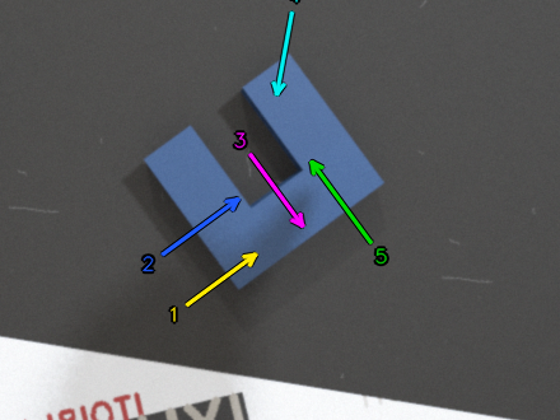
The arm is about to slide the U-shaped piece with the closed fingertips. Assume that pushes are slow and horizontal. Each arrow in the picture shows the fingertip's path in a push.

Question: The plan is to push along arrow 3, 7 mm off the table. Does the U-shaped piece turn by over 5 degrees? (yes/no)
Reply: no
